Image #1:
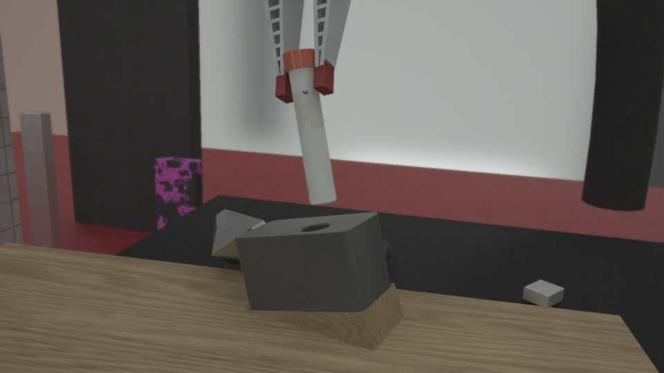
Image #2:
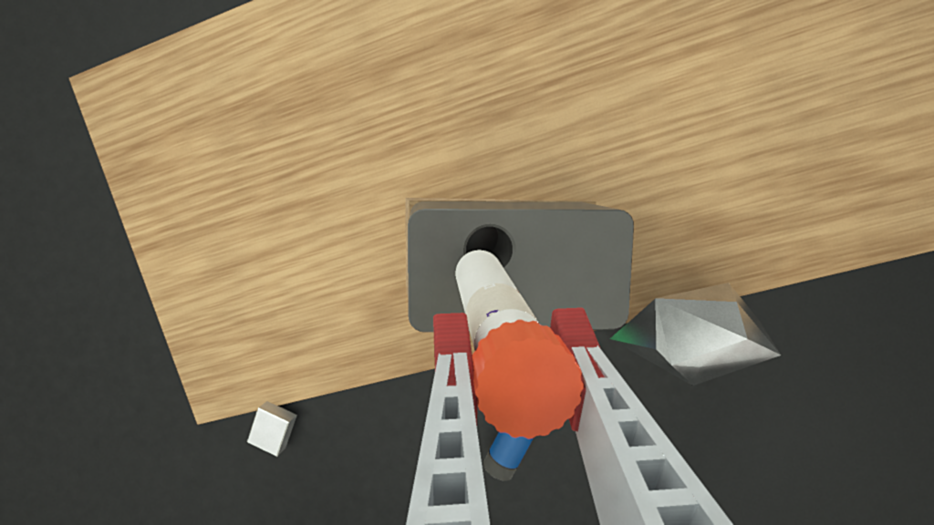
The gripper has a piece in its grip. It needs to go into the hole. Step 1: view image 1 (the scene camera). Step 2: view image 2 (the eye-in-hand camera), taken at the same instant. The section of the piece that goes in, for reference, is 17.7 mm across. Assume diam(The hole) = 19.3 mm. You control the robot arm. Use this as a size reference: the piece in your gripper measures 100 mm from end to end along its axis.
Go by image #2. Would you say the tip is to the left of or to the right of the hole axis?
Left
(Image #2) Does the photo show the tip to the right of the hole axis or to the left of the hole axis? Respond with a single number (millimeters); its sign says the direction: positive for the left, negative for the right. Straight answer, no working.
6.1
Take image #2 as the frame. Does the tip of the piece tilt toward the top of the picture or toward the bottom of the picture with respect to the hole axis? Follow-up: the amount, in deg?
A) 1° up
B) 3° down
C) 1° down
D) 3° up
D
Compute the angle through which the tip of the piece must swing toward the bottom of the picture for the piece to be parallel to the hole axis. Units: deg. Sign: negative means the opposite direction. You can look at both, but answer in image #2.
3
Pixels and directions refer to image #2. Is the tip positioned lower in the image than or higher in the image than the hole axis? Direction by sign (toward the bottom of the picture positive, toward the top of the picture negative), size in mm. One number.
6.3
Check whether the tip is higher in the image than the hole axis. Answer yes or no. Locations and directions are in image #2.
No
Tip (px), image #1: [323, 202]
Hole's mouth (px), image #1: [315, 227]
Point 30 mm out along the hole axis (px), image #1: [306, 183]
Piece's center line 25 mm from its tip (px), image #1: [317, 166]
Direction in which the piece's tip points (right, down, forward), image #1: [0.16, 0.98, 0.08]
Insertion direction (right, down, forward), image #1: [0.18, 0.97, 0.13]
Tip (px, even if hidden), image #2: [478, 272]
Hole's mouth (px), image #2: [489, 250]
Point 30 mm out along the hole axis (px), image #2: [500, 262]
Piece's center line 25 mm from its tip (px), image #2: [486, 290]
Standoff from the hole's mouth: 14.8 mm
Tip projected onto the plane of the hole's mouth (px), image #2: [474, 265]
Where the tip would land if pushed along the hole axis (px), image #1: [327, 224]
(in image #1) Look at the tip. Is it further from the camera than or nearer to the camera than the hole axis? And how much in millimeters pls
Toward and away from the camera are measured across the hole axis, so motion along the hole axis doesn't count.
2.1 mm further
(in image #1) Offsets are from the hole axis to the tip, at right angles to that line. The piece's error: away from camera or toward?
Away from the camera.
